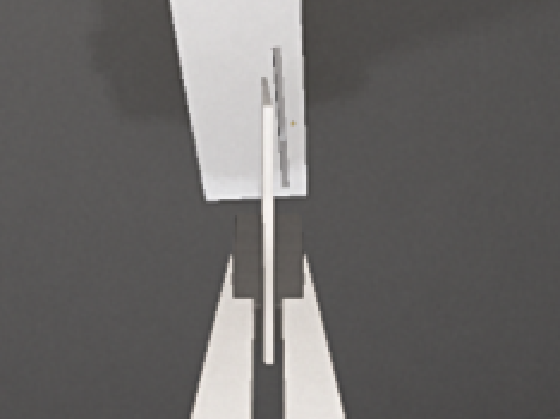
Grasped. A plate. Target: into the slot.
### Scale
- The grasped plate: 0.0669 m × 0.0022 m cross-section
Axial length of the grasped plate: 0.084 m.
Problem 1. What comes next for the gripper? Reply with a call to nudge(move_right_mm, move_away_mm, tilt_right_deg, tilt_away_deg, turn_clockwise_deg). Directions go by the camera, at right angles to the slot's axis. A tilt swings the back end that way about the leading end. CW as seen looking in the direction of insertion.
nudge(6.9, -7.7, -1, 26, -4)

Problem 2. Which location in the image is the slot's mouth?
[281, 123]

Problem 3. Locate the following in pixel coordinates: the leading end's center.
[264, 164]

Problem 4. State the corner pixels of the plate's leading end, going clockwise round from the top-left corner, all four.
[260, 78], [266, 78], [267, 244], [262, 244]

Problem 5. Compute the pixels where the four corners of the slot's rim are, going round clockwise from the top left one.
[271, 47], [281, 46], [289, 187], [281, 188]

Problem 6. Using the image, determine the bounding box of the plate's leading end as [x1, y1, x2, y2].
[260, 78, 267, 244]

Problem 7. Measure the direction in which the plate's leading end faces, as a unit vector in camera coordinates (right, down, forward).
[-0.02, -0.35, 0.94]

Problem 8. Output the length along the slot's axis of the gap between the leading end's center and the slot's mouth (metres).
0.0155

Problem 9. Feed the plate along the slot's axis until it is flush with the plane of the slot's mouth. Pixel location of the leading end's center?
[264, 139]
